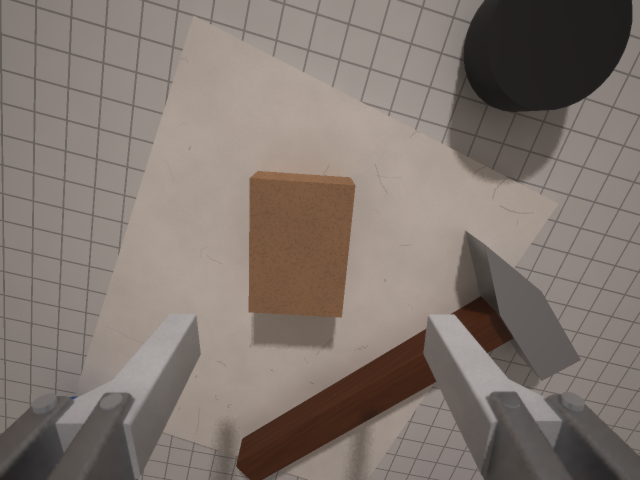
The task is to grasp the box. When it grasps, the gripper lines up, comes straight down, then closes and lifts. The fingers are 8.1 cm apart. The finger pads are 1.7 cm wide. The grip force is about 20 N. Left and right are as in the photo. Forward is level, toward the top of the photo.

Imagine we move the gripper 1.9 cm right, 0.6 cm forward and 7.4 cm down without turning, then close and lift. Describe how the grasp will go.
A finger hits the box on the way in.

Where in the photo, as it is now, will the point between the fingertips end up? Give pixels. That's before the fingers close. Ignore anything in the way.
(348, 248)

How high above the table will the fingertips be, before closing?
1.7 cm

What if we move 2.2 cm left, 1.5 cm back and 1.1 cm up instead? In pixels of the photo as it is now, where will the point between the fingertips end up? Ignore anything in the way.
(248, 392)

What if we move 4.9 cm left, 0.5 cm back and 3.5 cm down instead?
(204, 301)
